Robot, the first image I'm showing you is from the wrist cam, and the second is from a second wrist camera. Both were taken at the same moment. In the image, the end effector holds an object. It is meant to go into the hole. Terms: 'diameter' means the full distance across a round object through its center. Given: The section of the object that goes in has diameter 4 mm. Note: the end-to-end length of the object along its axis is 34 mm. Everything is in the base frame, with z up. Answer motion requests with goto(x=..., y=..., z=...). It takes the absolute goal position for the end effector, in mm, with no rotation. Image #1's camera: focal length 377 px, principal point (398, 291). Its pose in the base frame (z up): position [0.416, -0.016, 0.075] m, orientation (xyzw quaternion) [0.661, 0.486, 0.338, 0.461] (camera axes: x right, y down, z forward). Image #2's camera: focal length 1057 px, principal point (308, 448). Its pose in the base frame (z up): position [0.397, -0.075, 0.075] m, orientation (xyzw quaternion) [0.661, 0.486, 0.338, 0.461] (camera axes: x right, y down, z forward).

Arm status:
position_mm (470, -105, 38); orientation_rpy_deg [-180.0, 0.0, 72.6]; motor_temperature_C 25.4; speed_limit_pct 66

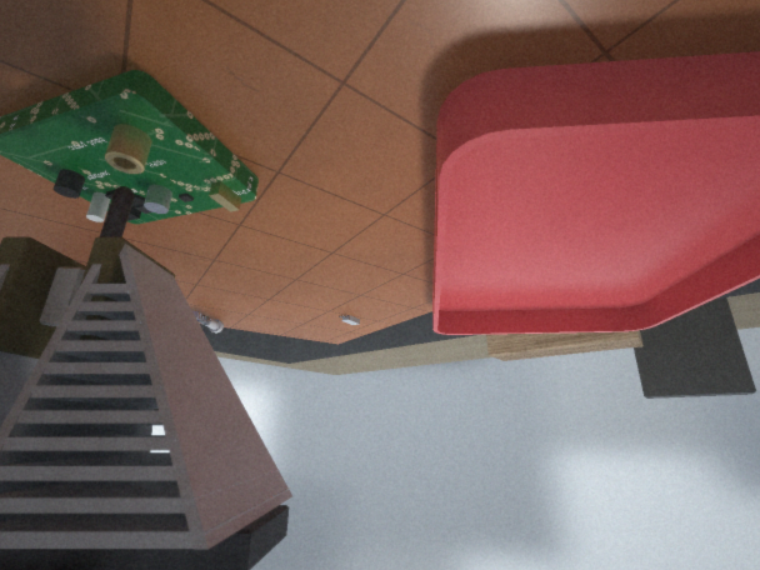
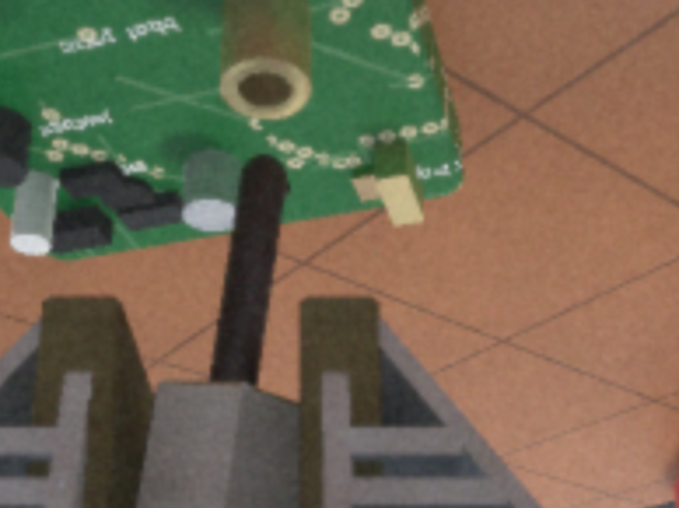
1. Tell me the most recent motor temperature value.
25.4 C
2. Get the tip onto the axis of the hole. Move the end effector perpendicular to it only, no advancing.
goto(x=468, y=-104, z=38)
